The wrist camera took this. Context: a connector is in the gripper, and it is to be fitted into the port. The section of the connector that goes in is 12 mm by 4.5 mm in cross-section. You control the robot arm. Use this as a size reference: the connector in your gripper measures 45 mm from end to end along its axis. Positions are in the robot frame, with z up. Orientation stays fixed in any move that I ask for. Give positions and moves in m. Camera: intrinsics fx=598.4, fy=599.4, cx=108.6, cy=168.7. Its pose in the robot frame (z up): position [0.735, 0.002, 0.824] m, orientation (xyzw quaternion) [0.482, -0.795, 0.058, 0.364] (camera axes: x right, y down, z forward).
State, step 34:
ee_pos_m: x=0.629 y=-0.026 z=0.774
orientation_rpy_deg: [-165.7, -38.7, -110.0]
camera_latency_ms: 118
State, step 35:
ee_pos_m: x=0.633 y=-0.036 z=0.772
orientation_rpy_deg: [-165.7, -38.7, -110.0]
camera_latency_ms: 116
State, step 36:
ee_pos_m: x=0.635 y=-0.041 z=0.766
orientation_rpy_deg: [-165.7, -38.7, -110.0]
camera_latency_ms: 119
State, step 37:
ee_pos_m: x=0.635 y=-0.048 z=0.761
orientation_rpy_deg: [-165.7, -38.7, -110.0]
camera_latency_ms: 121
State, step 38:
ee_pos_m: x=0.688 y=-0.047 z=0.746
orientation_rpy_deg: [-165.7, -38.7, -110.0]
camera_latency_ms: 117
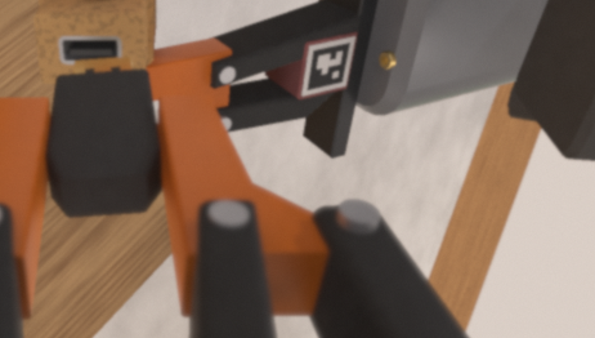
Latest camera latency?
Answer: 117 ms

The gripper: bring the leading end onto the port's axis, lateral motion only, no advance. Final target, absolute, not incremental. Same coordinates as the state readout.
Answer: x=0.689 y=-0.044 z=0.743
